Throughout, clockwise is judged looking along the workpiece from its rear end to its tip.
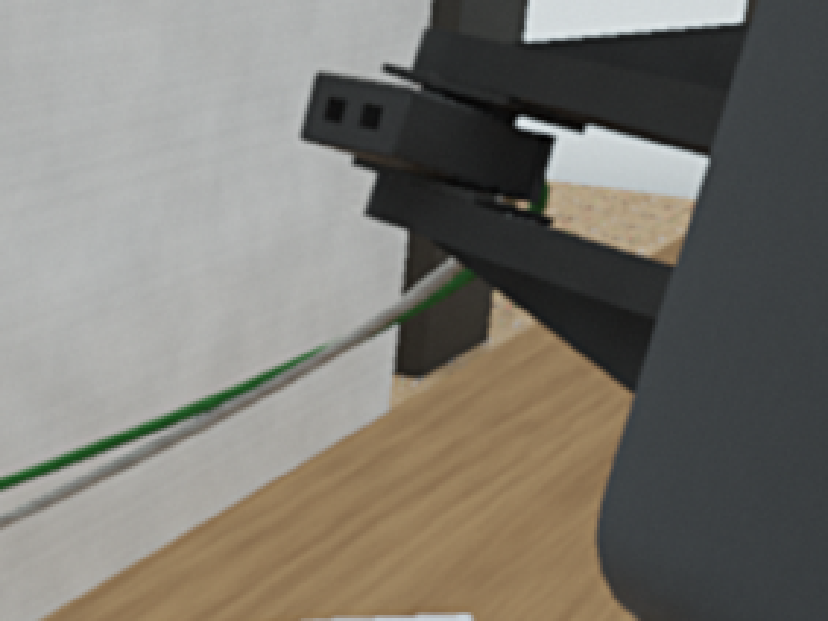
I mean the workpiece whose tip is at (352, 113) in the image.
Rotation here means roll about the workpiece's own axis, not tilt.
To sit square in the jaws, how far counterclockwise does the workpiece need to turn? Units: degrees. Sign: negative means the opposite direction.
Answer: 5
